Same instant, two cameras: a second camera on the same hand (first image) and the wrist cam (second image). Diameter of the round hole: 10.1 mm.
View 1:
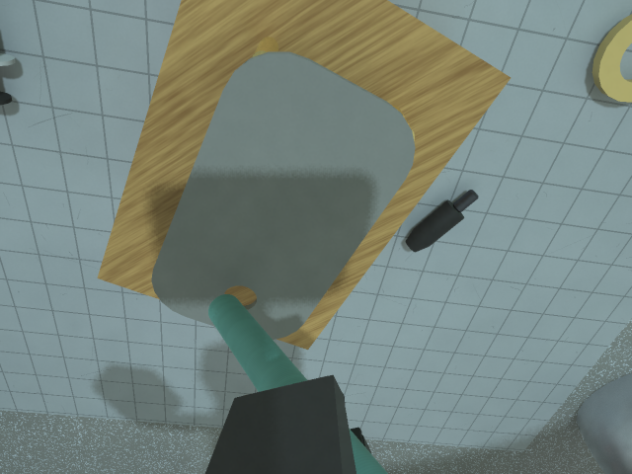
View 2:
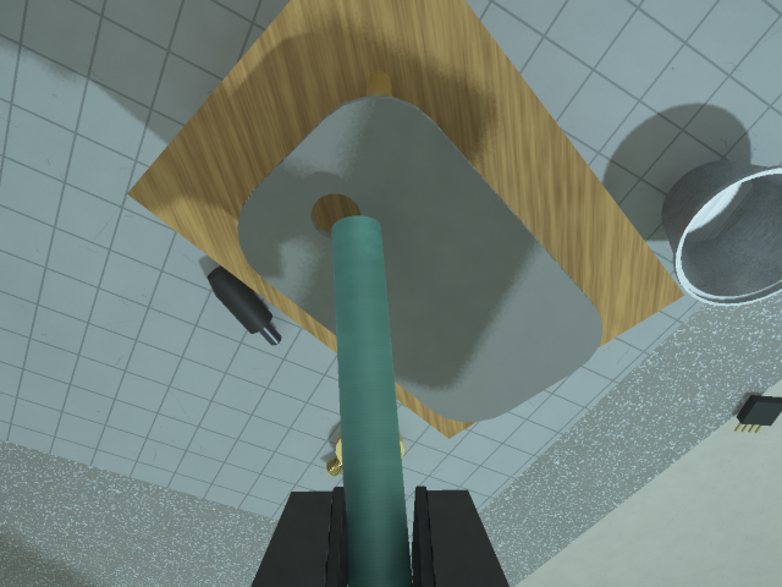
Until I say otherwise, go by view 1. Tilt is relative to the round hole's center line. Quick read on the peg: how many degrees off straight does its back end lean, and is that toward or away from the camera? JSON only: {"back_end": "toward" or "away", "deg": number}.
{"back_end": "toward", "deg": 22.8}
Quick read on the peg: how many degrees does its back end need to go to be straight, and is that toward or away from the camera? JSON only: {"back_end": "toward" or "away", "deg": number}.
{"back_end": "away", "deg": 22.8}
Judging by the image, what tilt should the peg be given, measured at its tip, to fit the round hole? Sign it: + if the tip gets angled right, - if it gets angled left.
23.4°
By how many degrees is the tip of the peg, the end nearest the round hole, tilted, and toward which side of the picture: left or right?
23.4° to the left
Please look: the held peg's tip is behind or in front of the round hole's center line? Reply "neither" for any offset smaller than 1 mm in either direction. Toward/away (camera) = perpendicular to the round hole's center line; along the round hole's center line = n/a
In front
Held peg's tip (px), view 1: [224, 309]
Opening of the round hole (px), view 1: [240, 298]
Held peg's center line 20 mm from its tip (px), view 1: [250, 343]
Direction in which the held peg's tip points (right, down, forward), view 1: [-0.49, -0.27, 0.83]
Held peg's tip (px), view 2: [356, 229]
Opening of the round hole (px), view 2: [336, 216]
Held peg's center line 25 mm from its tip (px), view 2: [365, 358]
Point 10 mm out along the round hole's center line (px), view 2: [332, 240]
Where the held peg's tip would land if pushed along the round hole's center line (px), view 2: [357, 209]
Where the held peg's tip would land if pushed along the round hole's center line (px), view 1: [229, 289]
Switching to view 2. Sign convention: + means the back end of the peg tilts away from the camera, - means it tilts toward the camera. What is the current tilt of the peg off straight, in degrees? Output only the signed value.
+31.2
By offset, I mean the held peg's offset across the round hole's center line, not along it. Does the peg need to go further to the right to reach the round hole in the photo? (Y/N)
N
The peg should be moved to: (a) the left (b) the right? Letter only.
a
